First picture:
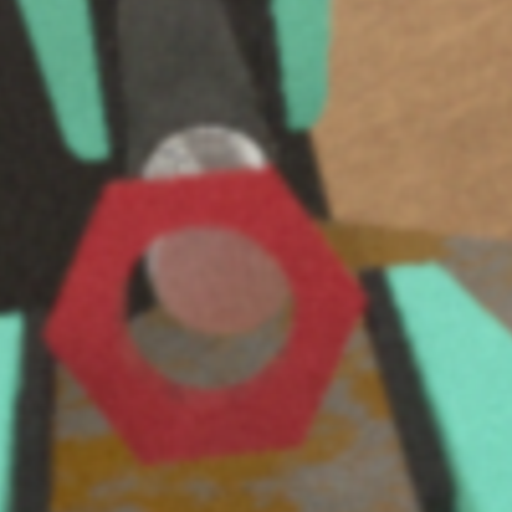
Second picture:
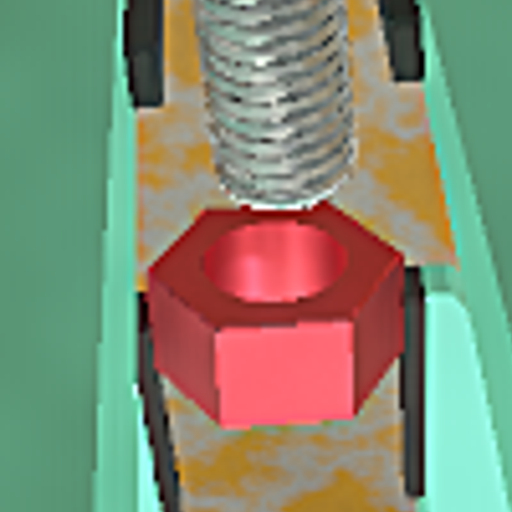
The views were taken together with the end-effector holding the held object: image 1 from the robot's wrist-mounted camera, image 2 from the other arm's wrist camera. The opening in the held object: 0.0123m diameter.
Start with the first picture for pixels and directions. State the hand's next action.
Tilt the held object's tail end 2° right and 14° away from the camera, pivoting on its leading end. Shift the held object 0.17 cm right and 0.08 cm away from the camera. Then push it straight on.
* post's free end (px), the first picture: (224, 267)
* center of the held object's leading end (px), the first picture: (208, 304)
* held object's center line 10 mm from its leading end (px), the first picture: (204, 317)
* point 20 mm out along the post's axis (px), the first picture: (243, 352)
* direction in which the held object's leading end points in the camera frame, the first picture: [-0.04, -0.17, 0.99]
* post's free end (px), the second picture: (285, 164)
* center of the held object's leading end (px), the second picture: (274, 260)
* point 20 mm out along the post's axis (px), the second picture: (302, 325)
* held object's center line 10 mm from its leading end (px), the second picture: (278, 355)
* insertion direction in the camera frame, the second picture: [-0.03, -0.79, -0.62]
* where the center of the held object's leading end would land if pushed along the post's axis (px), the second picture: (264, 172)
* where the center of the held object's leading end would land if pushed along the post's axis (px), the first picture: (201, 262)
